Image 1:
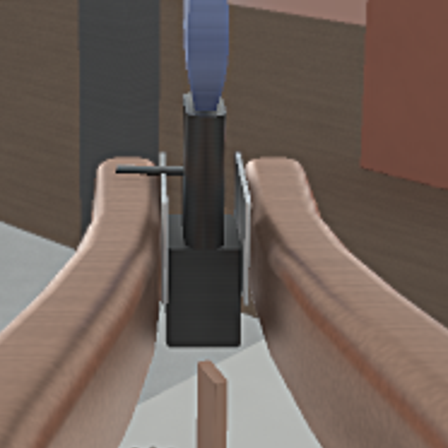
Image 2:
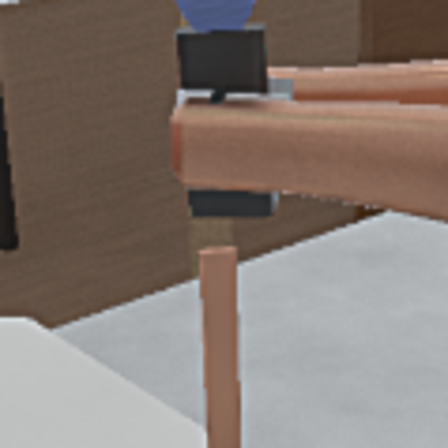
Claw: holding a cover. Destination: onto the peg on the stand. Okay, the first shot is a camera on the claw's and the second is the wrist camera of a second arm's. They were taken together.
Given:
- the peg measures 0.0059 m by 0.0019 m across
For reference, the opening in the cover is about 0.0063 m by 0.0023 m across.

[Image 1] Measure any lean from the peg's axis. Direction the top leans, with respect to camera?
Away from the camera.

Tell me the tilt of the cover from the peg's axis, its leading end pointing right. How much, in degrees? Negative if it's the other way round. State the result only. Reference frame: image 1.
-0.2

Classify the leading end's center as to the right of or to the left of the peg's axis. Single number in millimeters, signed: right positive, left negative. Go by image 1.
-1.5

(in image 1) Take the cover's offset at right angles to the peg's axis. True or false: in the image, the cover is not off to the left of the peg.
False

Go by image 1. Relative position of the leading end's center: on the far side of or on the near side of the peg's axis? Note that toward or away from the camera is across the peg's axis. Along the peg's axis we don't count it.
near side

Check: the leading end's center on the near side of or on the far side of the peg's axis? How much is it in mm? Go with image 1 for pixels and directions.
near side, 3.4 mm

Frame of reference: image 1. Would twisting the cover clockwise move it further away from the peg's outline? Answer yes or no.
Yes
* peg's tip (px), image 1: [212, 371]
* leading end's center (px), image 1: [200, 326]
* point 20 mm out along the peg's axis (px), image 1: [214, 221]
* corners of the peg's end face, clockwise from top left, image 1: [196, 362], [210, 359], [228, 381], [214, 384]
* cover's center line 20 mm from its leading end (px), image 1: [203, 168]
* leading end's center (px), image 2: [234, 209]
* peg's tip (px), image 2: [217, 250]
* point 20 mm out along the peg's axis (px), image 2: [213, 128]
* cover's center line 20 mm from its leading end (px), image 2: [224, 82]
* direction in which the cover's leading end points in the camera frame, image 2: [0.07, 0.88, 0.47]
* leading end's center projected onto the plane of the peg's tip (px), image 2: [236, 254]
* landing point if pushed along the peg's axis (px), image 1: [199, 384]

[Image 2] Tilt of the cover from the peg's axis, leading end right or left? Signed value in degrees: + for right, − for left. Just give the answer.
+3.0
